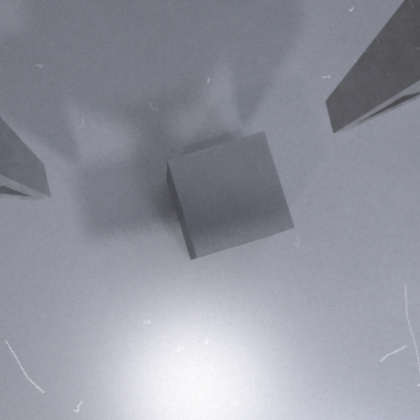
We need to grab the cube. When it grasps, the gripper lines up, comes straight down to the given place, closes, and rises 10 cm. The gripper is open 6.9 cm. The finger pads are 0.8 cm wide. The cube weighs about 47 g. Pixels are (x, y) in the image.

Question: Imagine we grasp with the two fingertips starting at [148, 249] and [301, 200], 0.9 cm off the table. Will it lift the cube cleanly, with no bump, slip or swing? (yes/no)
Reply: yes
